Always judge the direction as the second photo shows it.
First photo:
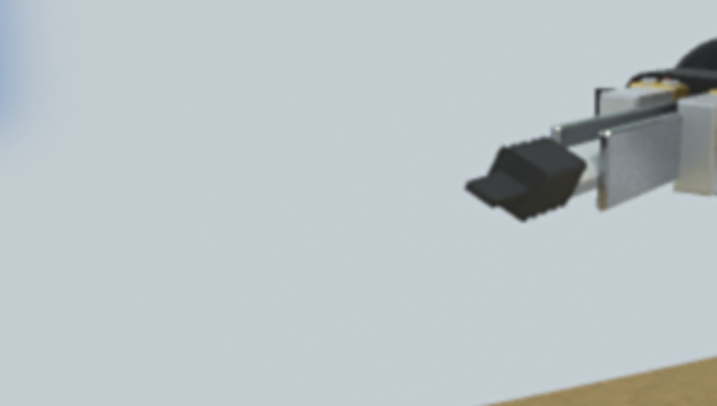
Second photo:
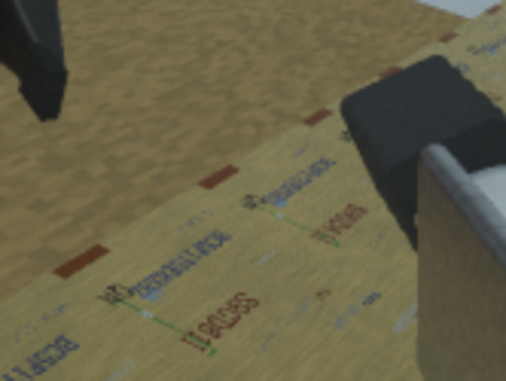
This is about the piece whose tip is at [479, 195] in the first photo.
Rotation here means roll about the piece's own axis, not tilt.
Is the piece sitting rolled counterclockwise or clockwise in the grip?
Counterclockwise
